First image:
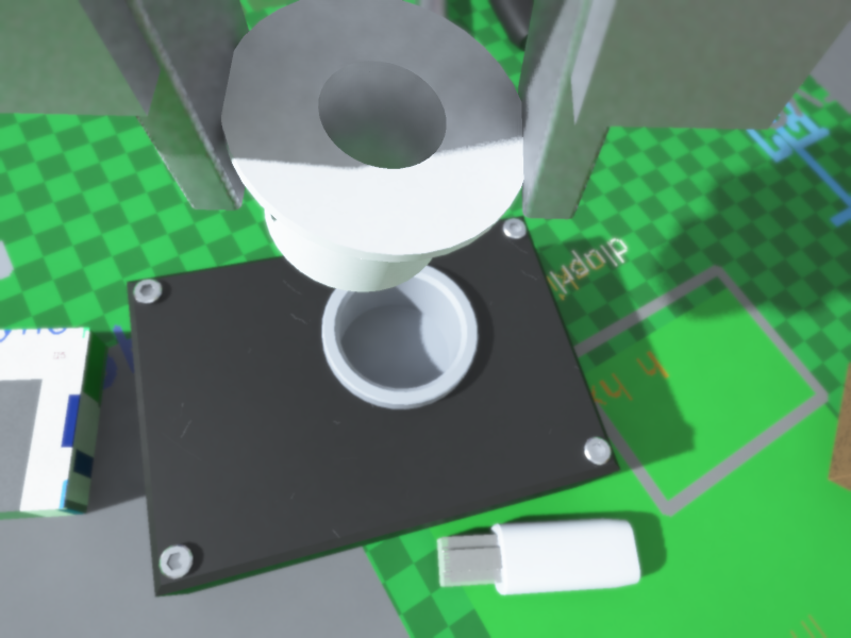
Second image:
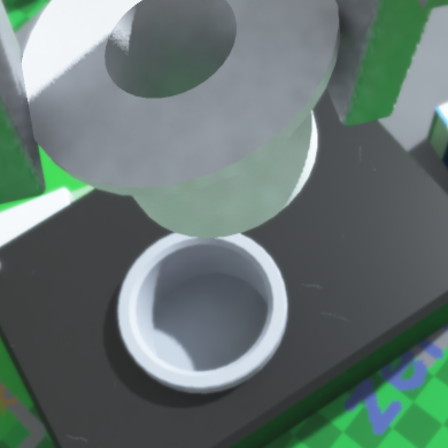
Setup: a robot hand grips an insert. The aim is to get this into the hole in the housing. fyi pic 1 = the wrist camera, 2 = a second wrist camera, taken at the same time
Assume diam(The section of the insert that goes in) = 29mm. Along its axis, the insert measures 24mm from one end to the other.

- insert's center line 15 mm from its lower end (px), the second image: (190, 86)
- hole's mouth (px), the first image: (401, 327)

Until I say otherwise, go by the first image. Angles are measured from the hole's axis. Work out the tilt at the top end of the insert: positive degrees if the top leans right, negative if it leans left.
+6.9°
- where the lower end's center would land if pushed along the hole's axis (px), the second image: (249, 278)
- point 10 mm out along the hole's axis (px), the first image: (405, 311)
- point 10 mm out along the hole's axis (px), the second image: (192, 288)
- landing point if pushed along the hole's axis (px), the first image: (350, 332)
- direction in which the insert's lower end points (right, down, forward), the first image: [-0.23, 0.34, 0.91]
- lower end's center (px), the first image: (357, 208)
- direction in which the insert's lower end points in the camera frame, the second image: [0.27, 0.38, 0.89]
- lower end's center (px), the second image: (219, 150)
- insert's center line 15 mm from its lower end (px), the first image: (372, 153)
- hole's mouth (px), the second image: (200, 303)

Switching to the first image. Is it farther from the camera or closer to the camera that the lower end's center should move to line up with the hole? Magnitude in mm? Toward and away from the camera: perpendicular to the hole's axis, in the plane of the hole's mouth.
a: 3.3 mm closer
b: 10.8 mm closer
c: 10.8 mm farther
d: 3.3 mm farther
d

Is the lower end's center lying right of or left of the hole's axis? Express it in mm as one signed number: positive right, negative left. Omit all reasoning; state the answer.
-12.0

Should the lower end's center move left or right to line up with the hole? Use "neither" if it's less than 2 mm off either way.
right

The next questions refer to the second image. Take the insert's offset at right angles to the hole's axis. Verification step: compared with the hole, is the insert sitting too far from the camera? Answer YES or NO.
YES
